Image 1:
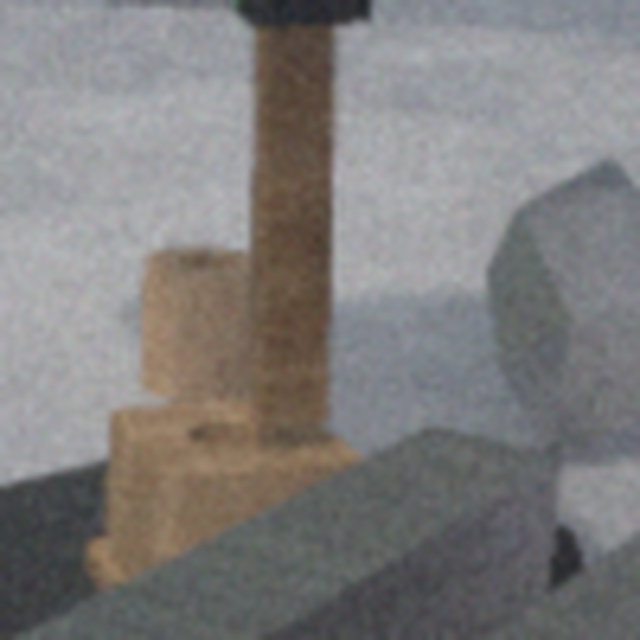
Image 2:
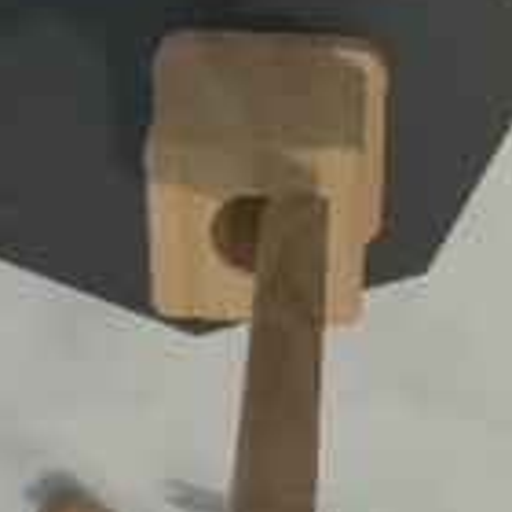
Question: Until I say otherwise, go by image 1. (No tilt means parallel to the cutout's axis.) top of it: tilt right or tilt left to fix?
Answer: right
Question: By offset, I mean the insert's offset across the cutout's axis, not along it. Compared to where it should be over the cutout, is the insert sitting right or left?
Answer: right
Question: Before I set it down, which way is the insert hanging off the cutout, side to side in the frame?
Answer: Right
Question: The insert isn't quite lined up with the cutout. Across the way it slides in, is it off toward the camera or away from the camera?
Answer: toward
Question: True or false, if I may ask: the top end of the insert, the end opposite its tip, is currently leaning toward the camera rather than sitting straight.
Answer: True
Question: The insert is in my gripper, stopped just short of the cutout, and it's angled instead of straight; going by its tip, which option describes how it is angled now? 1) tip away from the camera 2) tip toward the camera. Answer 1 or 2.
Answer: 1
